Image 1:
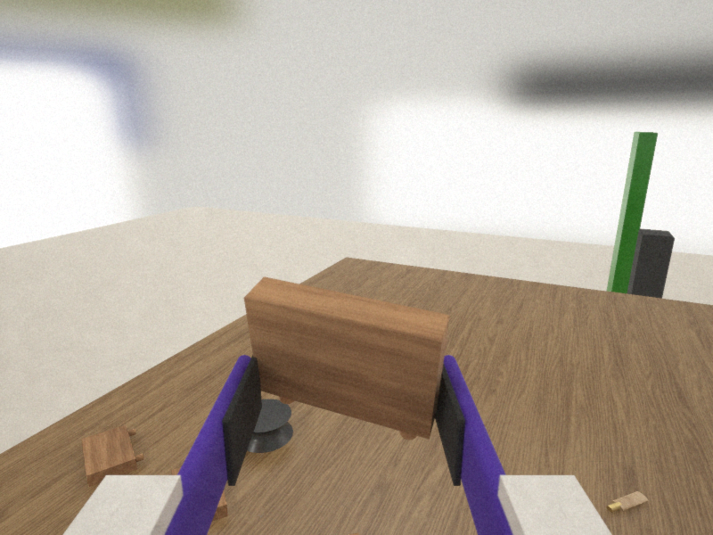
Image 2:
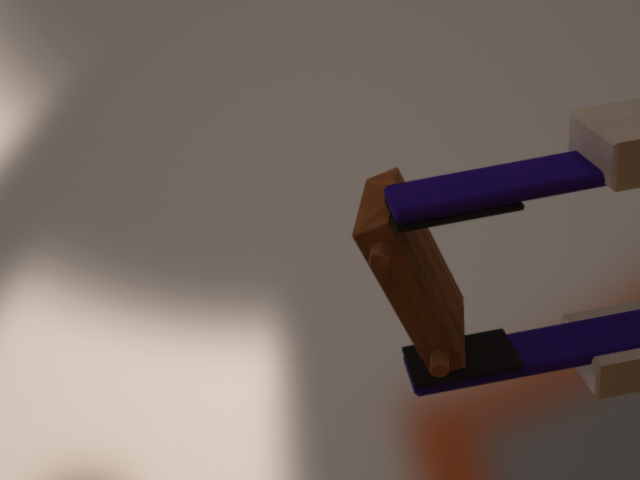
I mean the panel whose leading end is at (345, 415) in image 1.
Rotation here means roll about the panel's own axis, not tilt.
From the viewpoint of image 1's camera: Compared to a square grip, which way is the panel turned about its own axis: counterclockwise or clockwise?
Clockwise
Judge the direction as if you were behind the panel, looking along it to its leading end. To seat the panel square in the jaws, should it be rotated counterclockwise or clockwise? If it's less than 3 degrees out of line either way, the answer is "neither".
Counterclockwise
